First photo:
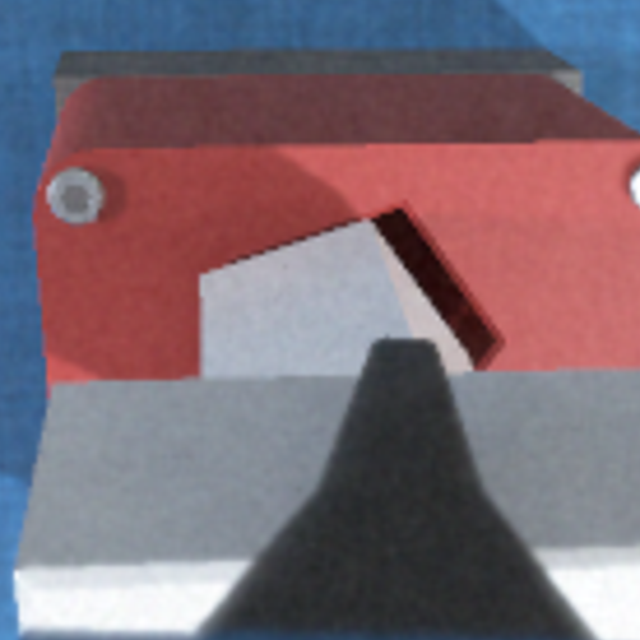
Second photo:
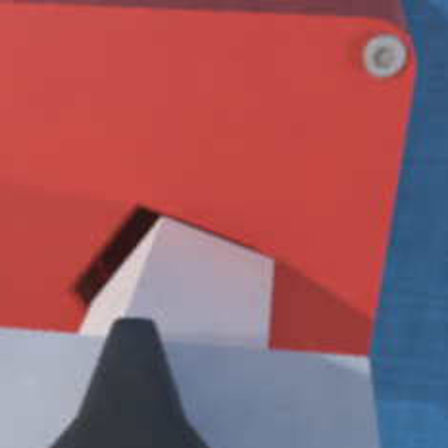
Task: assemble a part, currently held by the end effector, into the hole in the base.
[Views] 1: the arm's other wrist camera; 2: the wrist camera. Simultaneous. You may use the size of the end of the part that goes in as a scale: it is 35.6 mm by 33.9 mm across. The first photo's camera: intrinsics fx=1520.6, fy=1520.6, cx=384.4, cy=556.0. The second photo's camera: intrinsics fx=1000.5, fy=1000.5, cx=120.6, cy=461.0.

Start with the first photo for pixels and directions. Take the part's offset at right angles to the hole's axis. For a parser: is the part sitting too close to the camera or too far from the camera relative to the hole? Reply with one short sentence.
It is too close to the camera.
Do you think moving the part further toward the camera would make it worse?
Yes
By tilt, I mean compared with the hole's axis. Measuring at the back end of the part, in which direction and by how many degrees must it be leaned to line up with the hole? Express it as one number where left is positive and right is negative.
-2°
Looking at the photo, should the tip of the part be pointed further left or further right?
It should be pointed further left.
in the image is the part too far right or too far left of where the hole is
too far left
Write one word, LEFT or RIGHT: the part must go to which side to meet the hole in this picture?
RIGHT
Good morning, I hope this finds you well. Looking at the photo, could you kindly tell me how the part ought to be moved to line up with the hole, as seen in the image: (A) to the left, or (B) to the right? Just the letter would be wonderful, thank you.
B
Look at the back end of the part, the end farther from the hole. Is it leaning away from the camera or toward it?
Away
